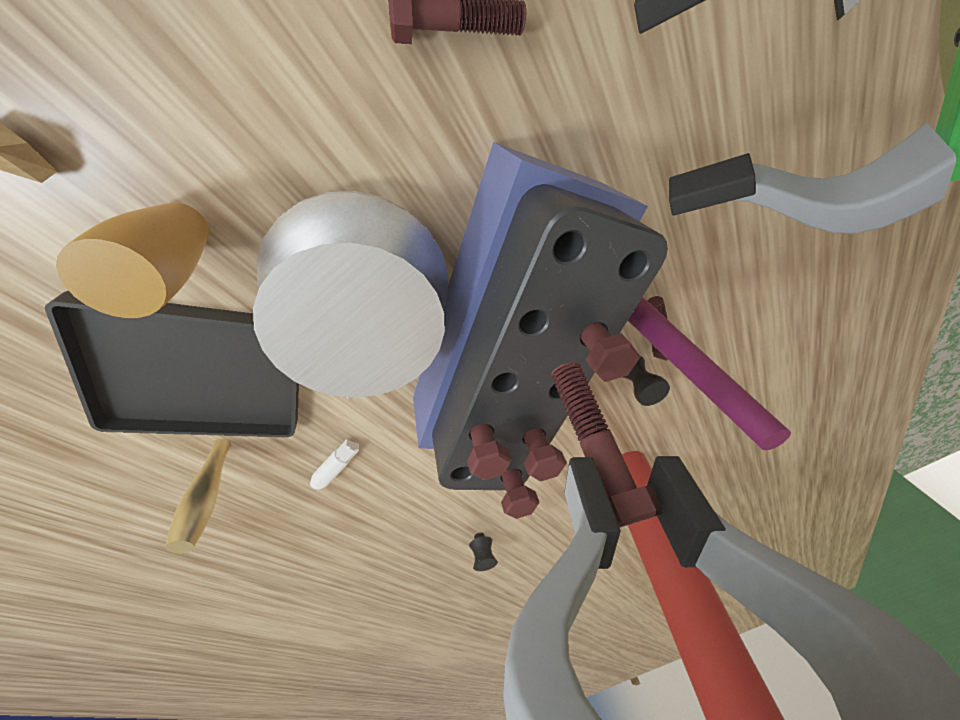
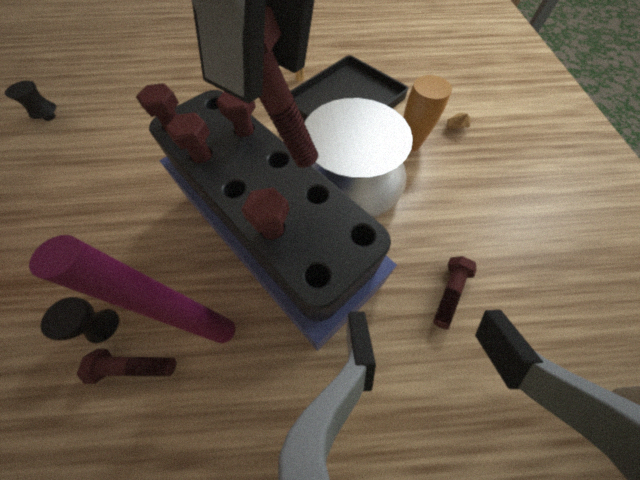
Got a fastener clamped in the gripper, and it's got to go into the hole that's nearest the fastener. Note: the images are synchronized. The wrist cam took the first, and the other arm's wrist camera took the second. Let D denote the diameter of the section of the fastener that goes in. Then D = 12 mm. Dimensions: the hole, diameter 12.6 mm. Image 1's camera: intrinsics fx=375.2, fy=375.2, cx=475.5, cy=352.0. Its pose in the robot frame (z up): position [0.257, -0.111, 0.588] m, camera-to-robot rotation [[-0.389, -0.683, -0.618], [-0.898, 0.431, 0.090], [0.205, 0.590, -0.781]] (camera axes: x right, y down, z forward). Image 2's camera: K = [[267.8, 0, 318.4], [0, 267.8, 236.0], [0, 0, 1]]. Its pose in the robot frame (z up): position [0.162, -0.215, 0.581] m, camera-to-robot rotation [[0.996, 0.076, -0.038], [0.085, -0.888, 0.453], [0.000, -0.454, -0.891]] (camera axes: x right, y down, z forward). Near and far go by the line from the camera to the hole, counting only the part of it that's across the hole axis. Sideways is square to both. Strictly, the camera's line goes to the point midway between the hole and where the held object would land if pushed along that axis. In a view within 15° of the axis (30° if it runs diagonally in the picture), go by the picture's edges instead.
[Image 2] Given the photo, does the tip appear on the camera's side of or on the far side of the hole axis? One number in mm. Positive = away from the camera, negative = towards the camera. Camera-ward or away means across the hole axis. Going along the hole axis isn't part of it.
-1
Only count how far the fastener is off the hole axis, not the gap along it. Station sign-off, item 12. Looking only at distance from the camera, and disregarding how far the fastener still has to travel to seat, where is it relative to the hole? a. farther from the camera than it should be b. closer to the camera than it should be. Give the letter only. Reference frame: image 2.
b
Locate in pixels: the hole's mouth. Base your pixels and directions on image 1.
[533, 323]
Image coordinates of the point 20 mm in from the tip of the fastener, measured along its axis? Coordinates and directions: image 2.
[288, 122]
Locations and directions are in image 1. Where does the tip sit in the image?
[565, 369]
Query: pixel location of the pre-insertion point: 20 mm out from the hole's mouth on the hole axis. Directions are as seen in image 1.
[550, 349]
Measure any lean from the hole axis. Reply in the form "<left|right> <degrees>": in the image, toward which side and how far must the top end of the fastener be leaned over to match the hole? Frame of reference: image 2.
right 19.9
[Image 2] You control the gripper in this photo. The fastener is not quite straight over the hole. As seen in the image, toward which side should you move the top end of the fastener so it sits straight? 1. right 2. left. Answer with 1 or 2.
1
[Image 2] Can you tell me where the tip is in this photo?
[307, 159]
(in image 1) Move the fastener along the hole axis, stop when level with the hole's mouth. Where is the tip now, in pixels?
[539, 328]
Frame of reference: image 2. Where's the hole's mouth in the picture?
[317, 194]
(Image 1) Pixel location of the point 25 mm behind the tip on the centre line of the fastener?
[591, 429]
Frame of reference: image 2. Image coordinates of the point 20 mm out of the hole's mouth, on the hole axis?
[317, 170]
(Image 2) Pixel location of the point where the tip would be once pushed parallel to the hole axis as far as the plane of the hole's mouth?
[309, 195]
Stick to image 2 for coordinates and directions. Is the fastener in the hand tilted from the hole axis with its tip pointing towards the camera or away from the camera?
Towards
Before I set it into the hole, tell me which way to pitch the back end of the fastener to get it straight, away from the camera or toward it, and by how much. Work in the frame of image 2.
Toward the camera by 7.6°
